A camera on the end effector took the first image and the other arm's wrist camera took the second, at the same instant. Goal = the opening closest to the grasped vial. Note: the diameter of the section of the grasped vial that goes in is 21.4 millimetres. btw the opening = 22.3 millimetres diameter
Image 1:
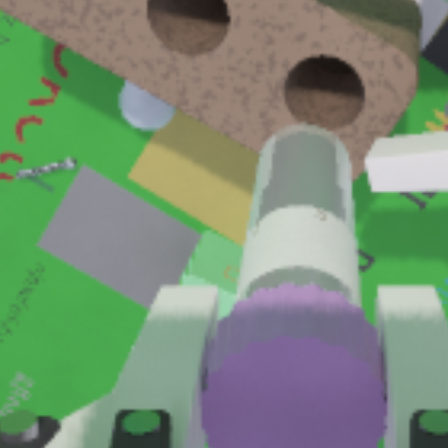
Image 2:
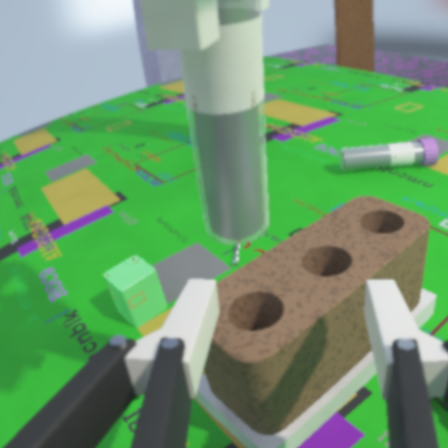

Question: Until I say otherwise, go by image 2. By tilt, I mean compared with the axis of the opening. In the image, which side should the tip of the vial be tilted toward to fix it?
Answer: Right
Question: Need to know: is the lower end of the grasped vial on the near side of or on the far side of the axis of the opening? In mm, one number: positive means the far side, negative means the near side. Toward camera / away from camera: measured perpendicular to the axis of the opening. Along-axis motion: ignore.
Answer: 1
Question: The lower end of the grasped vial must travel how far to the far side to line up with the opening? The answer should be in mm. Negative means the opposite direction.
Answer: -1
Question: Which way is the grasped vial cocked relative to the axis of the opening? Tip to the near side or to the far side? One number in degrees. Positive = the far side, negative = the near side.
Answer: 9
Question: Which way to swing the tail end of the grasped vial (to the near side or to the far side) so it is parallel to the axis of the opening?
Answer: Far side
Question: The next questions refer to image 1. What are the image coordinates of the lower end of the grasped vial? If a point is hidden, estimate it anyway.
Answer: (304, 165)
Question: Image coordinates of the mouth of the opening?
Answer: (324, 94)
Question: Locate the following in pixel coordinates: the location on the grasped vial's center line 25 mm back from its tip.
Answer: (302, 210)
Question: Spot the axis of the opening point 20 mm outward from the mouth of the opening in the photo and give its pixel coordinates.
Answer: (315, 125)
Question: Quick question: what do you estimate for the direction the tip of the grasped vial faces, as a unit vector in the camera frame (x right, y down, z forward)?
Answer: [0.00, -0.43, 0.90]
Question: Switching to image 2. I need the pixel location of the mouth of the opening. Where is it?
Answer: (255, 310)
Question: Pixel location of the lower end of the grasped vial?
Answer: (237, 225)
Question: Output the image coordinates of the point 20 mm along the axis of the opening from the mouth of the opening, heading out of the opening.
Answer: (248, 269)
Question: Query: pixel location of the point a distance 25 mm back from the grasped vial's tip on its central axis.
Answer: (230, 162)
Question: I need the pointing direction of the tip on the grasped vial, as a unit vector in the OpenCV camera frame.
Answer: [-0.01, 0.72, 0.69]
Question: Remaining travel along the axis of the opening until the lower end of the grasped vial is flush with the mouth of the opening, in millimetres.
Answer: 39 mm
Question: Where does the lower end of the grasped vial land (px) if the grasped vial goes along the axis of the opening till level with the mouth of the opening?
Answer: (252, 309)
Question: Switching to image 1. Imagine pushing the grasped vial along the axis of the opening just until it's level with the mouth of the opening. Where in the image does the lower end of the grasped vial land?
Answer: (323, 99)
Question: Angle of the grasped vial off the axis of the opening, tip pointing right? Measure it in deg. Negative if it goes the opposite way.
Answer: -5
